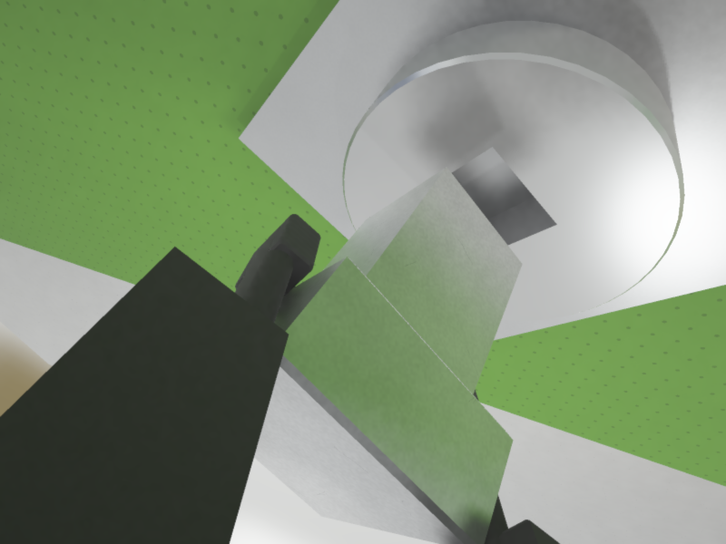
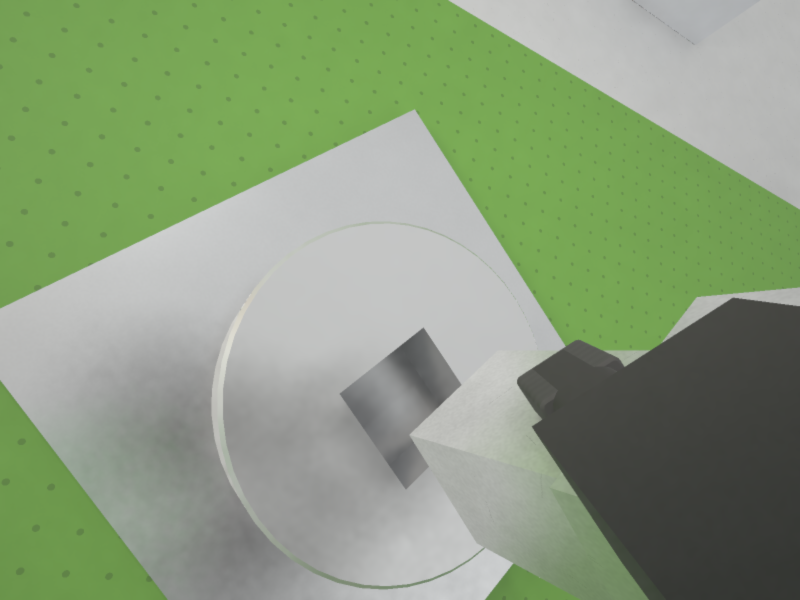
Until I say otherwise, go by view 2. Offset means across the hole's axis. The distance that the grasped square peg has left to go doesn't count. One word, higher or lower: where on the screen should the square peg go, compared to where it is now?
higher
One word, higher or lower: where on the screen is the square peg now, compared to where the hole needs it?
lower
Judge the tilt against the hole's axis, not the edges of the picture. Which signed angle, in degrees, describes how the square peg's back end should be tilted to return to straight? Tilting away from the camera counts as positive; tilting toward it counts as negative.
-6°
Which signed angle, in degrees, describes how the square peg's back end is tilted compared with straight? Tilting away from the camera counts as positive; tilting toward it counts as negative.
+6°
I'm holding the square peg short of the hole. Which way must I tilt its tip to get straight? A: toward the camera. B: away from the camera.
B
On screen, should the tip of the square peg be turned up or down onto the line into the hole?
down
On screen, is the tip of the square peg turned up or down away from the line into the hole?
up
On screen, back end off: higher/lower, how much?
Lower, 5°
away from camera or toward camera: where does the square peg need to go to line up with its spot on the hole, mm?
toward camera, 7.6 mm
